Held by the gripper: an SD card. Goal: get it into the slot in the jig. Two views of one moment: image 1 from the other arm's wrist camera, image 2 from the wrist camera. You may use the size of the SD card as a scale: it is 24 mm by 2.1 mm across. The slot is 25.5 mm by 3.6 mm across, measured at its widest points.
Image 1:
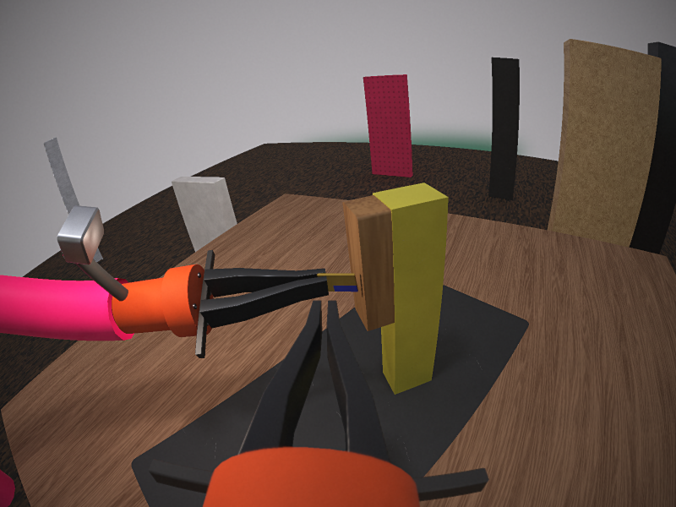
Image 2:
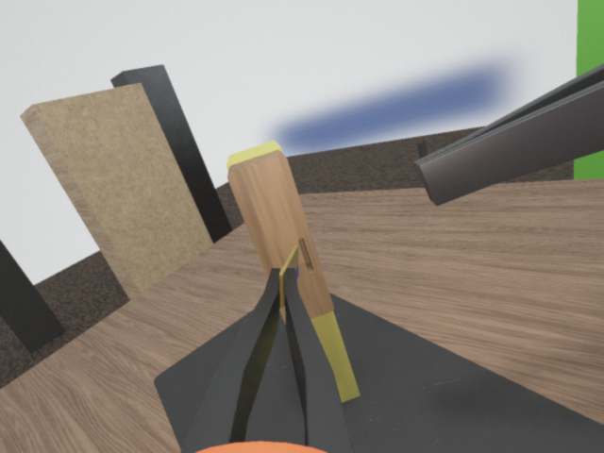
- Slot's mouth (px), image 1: (361, 286)
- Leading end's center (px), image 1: (356, 282)
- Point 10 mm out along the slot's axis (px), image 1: (350, 289)
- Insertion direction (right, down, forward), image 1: [0.95, -0.25, 0.18]
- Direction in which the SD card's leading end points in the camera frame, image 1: [0.98, -0.01, -0.21]
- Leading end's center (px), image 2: (296, 260)
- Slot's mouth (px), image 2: (306, 255)
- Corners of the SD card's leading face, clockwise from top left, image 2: (295, 244), (298, 245), (298, 276), (295, 275)
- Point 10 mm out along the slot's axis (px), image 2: (309, 262)
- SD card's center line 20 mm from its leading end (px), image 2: (287, 279)
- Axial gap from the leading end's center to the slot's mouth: 2 mm
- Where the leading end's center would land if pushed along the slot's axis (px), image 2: (296, 259)
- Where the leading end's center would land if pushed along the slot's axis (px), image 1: (358, 282)
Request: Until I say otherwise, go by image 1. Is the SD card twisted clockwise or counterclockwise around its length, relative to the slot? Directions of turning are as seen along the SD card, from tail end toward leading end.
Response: Clockwise
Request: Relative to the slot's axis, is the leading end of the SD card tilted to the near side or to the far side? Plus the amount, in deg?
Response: 21° to the near side
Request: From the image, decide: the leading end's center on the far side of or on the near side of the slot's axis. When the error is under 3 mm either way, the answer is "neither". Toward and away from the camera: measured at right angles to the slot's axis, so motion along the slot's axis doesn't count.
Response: Far side
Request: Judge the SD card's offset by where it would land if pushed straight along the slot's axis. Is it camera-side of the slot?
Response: No.
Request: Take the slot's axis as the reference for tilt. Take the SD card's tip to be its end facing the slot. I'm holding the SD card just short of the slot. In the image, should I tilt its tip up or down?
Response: Up
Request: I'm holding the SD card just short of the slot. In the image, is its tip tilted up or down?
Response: Down
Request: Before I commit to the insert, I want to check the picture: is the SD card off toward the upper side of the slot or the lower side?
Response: It's off toward the upper side in the picture.
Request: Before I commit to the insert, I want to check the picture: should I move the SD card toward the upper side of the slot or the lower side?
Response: Move it toward the lower side in the picture.
